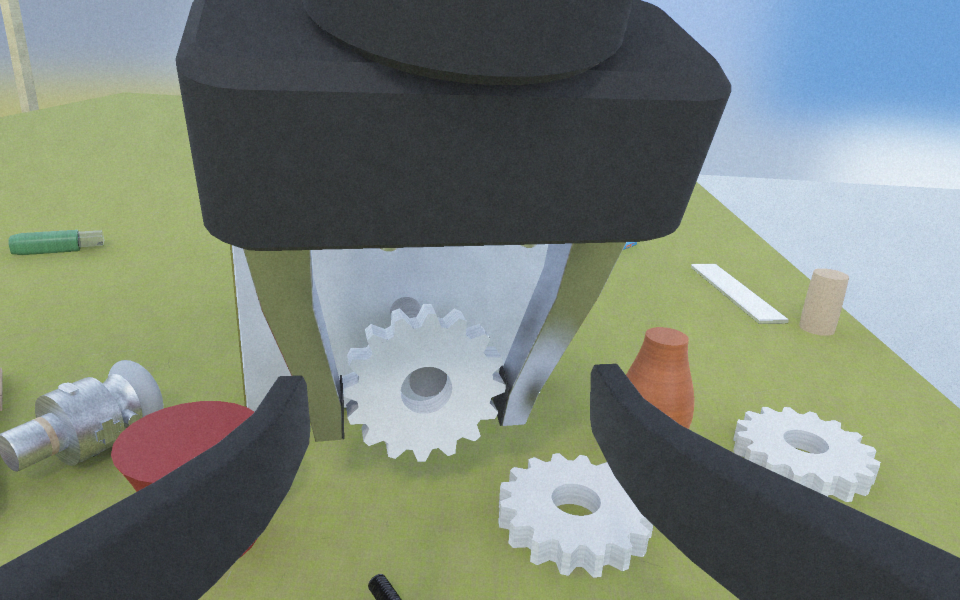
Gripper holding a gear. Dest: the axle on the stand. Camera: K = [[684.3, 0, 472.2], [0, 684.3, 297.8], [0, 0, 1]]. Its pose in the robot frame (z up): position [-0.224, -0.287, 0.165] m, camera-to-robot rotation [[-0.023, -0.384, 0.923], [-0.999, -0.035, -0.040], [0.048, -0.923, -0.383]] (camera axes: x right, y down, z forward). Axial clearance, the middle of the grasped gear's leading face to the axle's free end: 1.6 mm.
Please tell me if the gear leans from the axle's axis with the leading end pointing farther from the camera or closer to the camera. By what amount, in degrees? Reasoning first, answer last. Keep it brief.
Leading end at [422, 378]
10 mm back along its center line: [427, 391]
If it were straight, that would be at [427, 393]
The difference has a component of 1.3 px closer to the camera
At about 2.6 px/mm, that's 1.3 / 2.6 = 0.5 mm
Its tail end leans asin(0.5 / 10) = 3° that way, so its leading end points farther from the camera
Answer: Farther, 3°
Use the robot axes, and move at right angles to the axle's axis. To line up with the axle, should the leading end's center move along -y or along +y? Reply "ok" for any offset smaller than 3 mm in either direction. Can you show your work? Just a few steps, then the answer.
Move right ≈ 1.8 mm, along [0.19, -0.94, 0.29]
Move farther from the camera ≈ 2.4 mm, along [0.06, -0.28, -0.96]
y: 1.8 × -0.94 + 2.4 × -0.28 = -2.4 mm
Answer: ok
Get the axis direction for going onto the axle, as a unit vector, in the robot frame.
[0.98, 0.20, 0.00]
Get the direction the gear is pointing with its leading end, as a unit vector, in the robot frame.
[0.98, 0.20, -0.05]
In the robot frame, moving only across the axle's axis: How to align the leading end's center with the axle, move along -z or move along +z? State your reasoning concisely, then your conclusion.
Move right ≈ 1.8 mm, along [0.19, -0.94, 0.29]
Move farther from the camera ≈ 2.4 mm, along [0.06, -0.28, -0.96]
z: 1.8 × 0.29 + 2.4 × -0.96 = -1.8 mm
Answer: -z
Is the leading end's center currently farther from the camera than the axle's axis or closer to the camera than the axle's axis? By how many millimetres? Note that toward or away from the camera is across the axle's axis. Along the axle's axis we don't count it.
Closer, 2.4 mm
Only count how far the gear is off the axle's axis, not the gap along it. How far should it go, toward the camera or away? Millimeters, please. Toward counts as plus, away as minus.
-2.4 mm
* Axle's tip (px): [428, 380]
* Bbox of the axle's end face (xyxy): [409, 363, 447, 396]
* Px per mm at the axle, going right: 2.9
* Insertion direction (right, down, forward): [-0.22, -0.38, 0.90]
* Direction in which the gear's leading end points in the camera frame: [-0.22, -0.34, 0.92]
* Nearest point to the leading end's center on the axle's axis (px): [429, 382]
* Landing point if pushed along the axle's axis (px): [421, 376]
